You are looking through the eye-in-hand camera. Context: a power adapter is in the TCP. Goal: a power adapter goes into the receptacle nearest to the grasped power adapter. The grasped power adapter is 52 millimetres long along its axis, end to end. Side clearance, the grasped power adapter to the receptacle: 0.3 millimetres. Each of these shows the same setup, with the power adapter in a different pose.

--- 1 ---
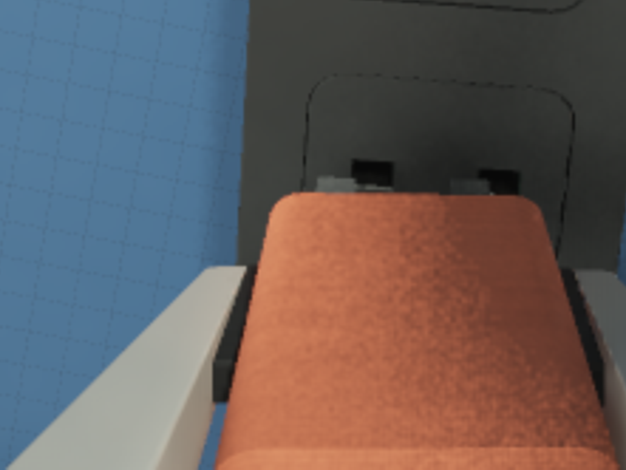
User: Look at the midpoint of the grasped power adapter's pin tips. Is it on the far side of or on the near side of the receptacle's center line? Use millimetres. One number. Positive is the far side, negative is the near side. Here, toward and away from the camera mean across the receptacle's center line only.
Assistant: -0.6

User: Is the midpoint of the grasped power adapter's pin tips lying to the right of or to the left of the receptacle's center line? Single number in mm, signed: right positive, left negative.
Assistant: -5.6

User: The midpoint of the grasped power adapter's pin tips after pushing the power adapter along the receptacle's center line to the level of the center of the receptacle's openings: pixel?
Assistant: (402, 177)

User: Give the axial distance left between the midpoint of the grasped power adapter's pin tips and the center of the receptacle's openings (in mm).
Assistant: 2.6

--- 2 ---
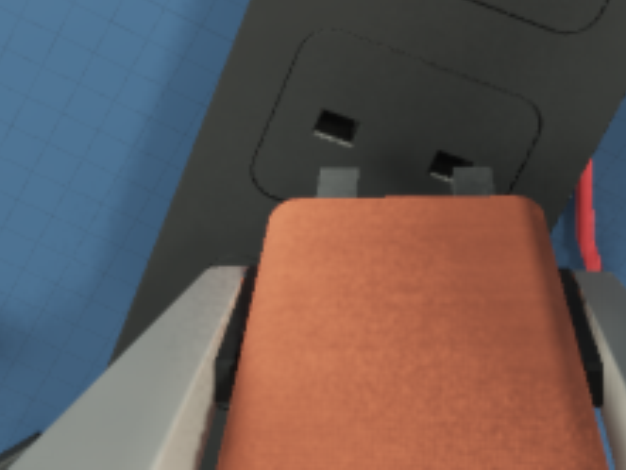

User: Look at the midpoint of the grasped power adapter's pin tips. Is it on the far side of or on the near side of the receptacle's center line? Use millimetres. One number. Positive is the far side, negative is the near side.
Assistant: -0.8

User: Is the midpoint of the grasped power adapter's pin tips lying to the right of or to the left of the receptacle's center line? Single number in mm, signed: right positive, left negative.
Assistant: +2.0

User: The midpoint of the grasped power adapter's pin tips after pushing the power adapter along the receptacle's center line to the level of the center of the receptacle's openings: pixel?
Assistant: (406, 145)

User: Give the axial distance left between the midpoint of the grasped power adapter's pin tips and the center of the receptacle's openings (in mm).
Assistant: 7.4

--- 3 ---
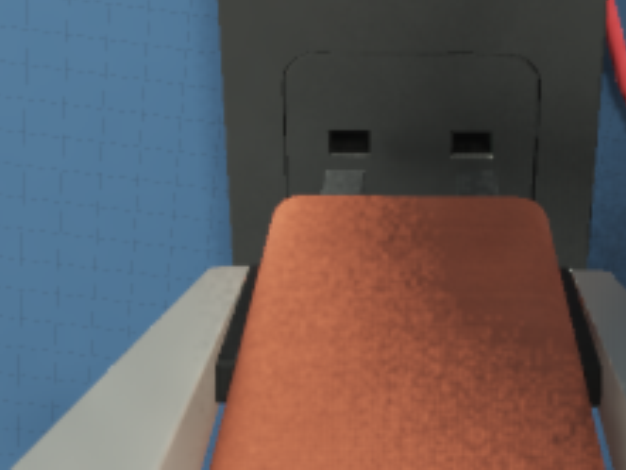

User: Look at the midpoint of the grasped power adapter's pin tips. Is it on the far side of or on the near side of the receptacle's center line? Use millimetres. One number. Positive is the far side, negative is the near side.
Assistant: 0.0

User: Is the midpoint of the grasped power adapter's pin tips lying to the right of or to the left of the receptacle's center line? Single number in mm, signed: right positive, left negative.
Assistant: 0.0

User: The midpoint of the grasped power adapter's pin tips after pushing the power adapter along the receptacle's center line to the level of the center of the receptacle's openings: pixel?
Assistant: (411, 143)

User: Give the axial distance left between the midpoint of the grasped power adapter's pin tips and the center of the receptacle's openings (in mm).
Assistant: 8.4

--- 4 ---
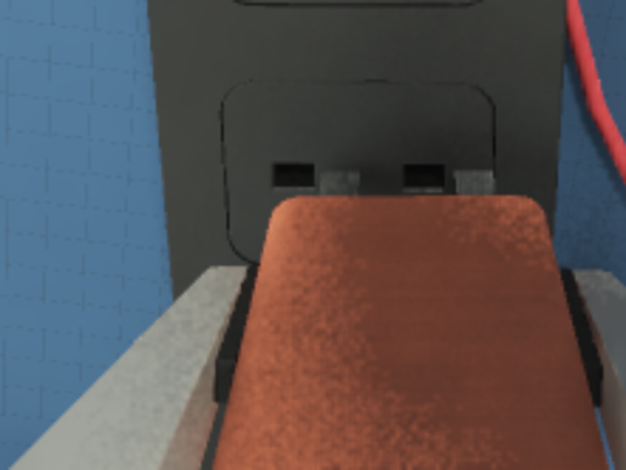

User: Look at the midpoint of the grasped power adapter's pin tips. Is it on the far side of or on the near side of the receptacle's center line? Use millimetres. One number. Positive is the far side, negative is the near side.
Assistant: -0.6

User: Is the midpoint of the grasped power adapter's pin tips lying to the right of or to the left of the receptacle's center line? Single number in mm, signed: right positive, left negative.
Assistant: +8.1

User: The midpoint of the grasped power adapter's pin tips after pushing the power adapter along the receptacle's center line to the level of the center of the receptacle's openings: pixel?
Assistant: (407, 177)

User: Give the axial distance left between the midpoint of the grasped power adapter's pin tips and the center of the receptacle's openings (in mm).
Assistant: 0.5

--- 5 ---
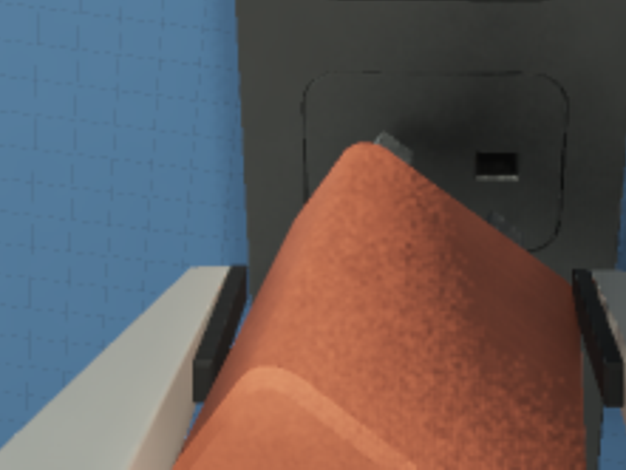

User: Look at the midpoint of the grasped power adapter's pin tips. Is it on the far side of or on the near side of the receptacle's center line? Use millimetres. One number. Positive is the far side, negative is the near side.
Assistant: 0.0

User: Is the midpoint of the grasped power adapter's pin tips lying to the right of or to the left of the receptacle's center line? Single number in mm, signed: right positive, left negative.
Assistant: +2.0

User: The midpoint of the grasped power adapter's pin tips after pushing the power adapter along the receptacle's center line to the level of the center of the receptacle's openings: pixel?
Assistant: (445, 164)

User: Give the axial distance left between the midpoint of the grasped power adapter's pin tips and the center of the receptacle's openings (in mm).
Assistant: 5.2

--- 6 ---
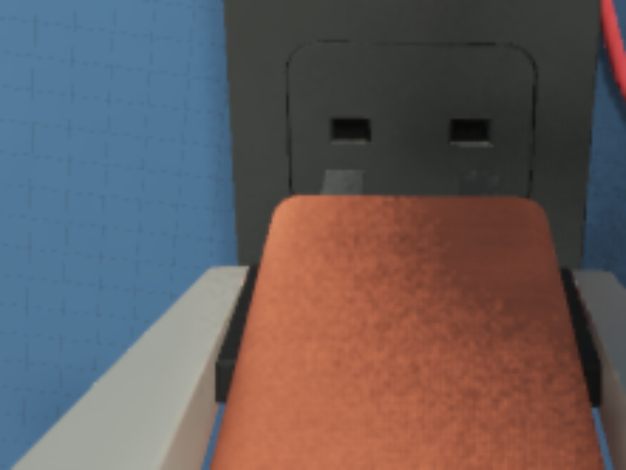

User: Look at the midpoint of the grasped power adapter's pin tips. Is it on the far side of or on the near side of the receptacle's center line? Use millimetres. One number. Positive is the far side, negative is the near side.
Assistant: -0.1

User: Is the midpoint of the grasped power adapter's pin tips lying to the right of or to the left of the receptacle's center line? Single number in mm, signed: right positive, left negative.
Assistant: 0.0

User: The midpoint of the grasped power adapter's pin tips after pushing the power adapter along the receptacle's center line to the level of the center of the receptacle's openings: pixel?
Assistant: (410, 131)

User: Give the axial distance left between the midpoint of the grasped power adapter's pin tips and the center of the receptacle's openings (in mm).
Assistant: 11.7

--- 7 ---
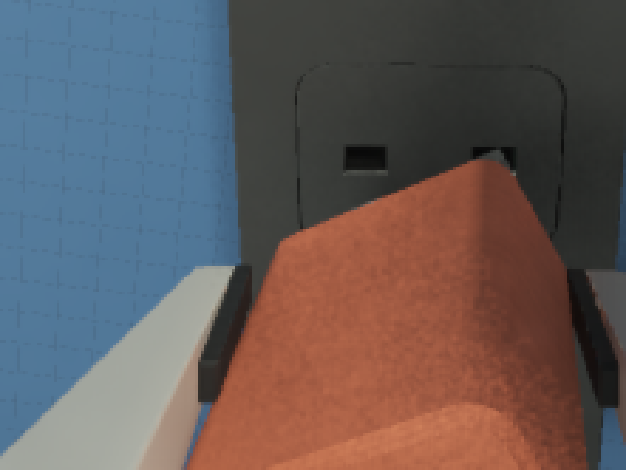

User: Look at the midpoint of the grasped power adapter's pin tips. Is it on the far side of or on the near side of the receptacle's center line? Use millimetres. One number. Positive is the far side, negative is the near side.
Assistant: +2.6

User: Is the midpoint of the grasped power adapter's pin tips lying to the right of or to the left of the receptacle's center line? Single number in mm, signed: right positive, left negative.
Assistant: -0.1

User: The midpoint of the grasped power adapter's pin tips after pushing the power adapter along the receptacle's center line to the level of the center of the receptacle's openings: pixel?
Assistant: (429, 173)

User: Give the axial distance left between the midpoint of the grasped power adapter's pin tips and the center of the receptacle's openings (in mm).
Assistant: 3.2

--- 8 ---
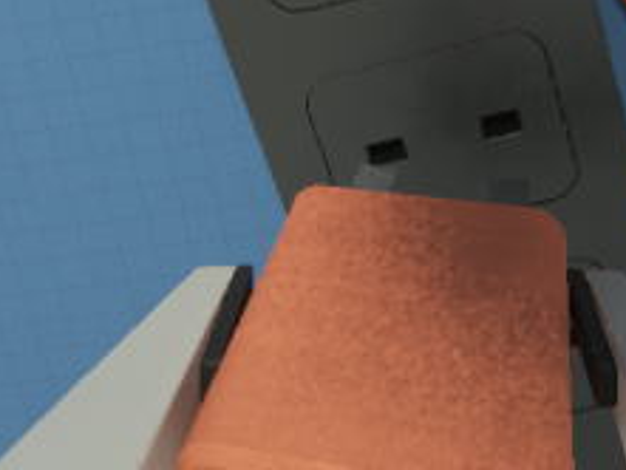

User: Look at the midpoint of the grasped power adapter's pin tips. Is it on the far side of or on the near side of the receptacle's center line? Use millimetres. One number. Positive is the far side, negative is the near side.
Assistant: -2.1

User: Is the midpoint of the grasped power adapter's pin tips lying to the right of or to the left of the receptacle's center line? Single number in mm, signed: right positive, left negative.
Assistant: -0.3

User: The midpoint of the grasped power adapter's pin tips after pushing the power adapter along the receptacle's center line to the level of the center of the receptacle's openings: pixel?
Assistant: (441, 130)

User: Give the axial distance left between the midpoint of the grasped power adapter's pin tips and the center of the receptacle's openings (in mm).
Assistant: 12.6
